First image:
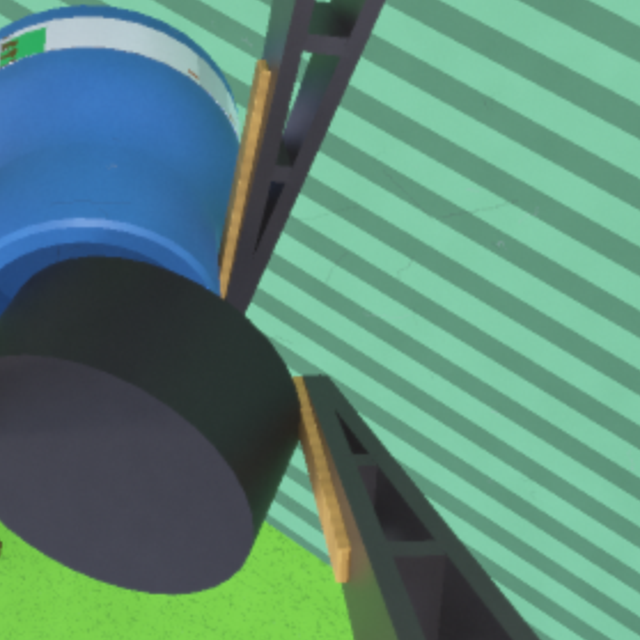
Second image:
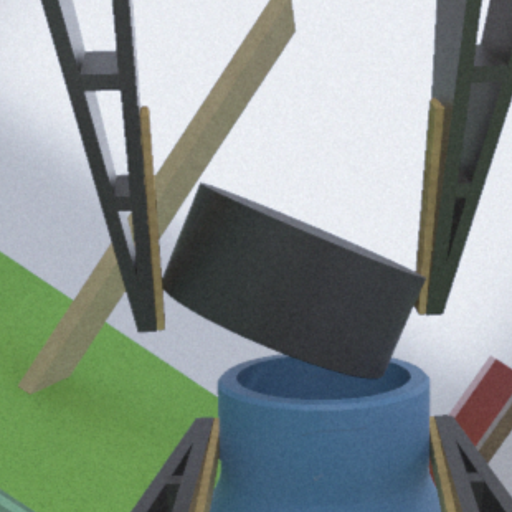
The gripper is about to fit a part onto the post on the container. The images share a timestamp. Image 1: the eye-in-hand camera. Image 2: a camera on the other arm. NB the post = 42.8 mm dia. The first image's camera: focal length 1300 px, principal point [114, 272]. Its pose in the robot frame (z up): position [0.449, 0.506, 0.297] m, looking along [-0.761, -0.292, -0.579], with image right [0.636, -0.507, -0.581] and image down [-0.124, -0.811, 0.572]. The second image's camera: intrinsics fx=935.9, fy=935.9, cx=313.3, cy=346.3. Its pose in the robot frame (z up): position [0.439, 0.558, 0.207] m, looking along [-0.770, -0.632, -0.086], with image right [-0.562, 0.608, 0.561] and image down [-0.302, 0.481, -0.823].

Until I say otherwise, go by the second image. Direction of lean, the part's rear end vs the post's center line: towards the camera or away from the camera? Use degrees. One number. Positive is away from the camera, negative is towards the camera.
4
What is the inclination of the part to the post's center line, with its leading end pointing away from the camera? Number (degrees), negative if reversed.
-4
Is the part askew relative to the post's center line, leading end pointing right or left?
Left
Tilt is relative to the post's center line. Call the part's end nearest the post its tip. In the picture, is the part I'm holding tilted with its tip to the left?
Yes
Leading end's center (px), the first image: [150, 379]
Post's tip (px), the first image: [85, 327]
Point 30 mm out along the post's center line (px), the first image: [81, 479]
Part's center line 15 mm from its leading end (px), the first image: [109, 450]
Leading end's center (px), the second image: [272, 328]
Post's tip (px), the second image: [323, 375]
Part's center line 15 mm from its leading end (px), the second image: [301, 258]
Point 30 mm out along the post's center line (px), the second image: [322, 225]
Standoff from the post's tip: 9.7 mm
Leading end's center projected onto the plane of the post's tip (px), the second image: [273, 375]
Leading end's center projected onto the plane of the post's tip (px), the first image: [149, 333]
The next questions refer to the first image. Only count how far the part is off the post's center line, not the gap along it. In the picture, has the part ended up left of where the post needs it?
No
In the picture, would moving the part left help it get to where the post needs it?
Yes
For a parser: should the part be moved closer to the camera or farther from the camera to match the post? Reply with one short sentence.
It should be moved closer to the camera.
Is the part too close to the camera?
No.
